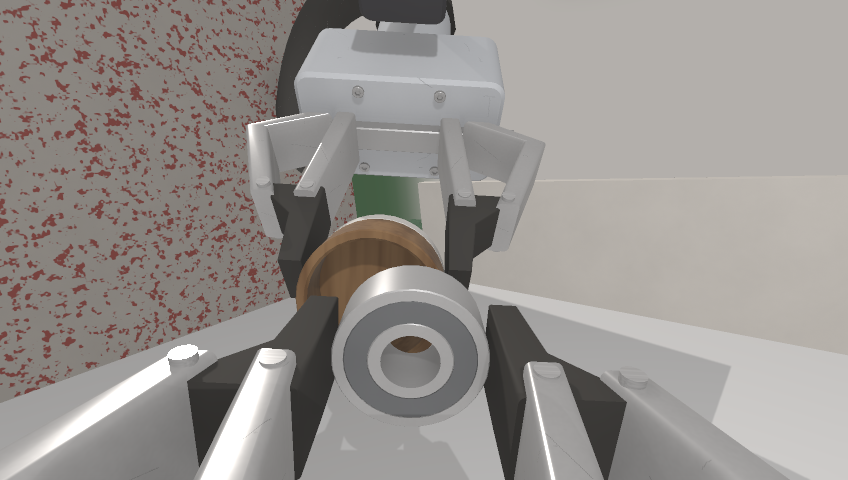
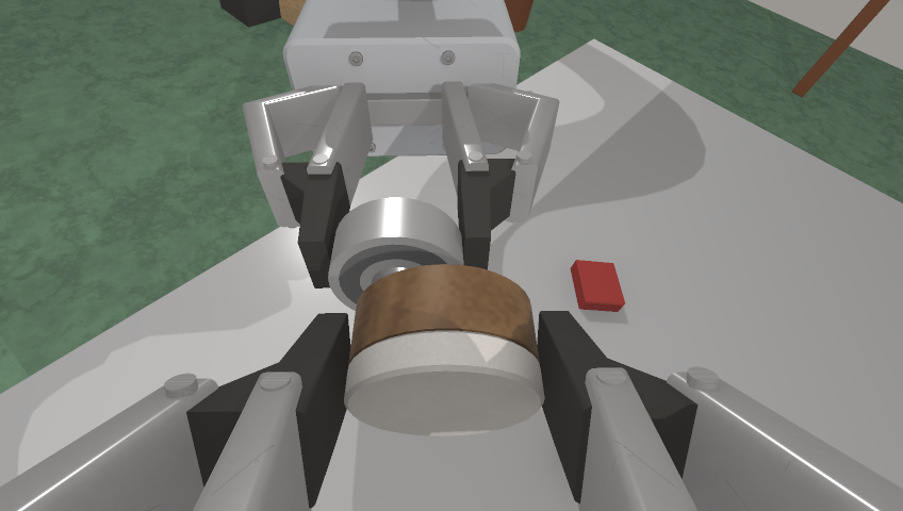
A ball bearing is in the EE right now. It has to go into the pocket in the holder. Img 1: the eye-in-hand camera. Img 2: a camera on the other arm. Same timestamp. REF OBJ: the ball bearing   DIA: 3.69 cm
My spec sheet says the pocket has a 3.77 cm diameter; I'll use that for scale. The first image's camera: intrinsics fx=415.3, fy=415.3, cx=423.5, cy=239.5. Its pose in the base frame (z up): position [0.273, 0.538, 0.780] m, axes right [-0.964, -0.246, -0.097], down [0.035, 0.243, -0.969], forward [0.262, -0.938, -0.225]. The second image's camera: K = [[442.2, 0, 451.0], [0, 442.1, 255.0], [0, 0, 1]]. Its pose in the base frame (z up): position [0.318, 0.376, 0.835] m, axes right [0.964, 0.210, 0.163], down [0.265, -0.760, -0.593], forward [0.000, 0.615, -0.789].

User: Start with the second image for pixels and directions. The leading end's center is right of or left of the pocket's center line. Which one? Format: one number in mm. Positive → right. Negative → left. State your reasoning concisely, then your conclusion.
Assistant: Leading end at x=397, y=283, pocket at x=443, y=314
Gap along the axis ≈ 11.0 mm
Pushed straight in, it lands at x=395, y=319
Its miss has a component of 48.6 px left
Scale that way ≈ 3.91 px/mm
Offset = 48.6 / 3.91 = 12.4 mm
Answer: -12.4

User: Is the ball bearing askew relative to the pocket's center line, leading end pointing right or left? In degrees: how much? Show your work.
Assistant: Leading end at x=397, y=283
10 mm back along its center line: x=399, y=255
If it were straight, that would be at x=399, y=254
The difference has a component of 0.6 px left
At about 3.5 px/mm, that's 0.6 / 3.5 = 0.2 mm
Its rear end leans asin(0.2 / 10) = 1° that way, so its leading end points right
Answer: Right, 1°

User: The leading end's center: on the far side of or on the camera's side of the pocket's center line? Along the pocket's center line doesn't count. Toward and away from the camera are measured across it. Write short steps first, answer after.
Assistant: The second image: leading end at x=397, y=283, pocket at x=443, y=314
The first image: leading end at x=412, y=330, pocket at x=371, y=303
Let g be the gap along the axis, d the offset away from the second image's camera, and s the offset to the right in the second image
s ≈ -12.4 mm
In the second image it looks 8.5 mm out along the axis: 0.87 g - 0.5 d - 0.03 s = 8.5
In the first image it looks 2.9 mm out along the axis: 0.41 g + 0.85 d + 0.33 s = 2.9
Solving: g = 11.0 mm, d = 2.9 mm
Answer: Far side

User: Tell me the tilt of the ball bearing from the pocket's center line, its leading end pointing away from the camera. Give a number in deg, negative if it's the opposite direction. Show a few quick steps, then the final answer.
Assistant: Leading end at x=397, y=283
10 mm back along its center line: x=399, y=255
If it were straight, that would be at x=399, y=254
The difference has a component of 1.5 px away from the camera
At about 2.11 px/mm, that's 1.5 / 2.11 = 0.7 mm
Its rear end leans asin(0.7 / 10) = 4° that way, so its leading end points towards the camera
Answer: -4
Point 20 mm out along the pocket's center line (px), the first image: x=359, y=335
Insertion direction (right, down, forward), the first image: [0.02, -0.24, 0.97]
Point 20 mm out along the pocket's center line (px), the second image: x=443, y=252
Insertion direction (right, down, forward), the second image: [0.02, 0.79, -0.61]
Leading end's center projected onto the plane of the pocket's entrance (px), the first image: x=414, y=313

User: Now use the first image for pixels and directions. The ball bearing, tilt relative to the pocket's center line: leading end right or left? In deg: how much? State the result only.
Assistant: Left, 2°

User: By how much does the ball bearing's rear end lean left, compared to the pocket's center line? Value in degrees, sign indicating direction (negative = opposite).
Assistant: -2
